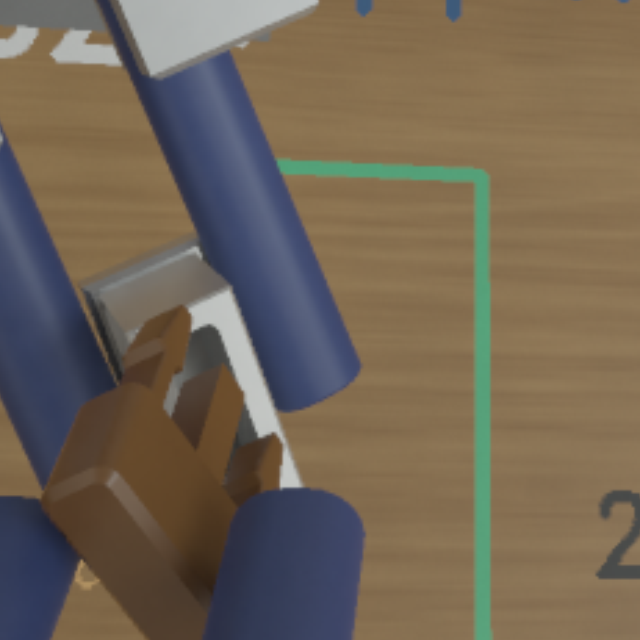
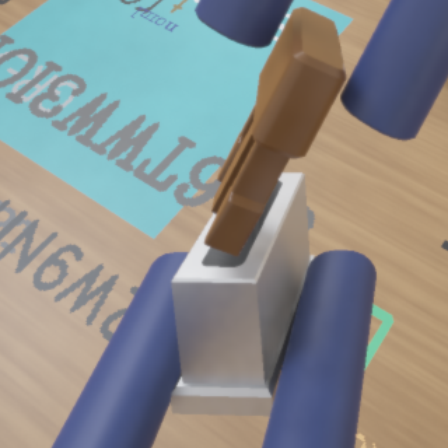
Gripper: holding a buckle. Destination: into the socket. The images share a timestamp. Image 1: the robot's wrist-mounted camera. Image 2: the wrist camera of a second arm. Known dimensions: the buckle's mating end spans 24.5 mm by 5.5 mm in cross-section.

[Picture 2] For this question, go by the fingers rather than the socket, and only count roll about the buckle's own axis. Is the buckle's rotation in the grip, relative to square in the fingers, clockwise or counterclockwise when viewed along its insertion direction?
Counterclockwise
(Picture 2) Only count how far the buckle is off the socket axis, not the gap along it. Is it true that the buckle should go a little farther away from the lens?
Yes
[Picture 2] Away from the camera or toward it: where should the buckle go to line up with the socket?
Away from it
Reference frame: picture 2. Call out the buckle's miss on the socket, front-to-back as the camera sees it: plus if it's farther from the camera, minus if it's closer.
-7.6 mm
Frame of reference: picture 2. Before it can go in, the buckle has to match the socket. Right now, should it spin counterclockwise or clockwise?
clockwise
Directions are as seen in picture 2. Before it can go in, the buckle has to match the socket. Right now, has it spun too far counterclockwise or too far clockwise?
counterclockwise
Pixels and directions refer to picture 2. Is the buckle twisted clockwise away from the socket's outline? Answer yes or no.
No
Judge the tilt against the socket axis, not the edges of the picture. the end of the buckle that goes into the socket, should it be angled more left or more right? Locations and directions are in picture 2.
right
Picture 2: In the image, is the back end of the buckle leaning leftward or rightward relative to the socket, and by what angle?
Rightward, 30°
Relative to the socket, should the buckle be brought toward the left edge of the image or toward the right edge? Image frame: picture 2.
It should be brought toward the right edge.
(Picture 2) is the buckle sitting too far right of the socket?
no
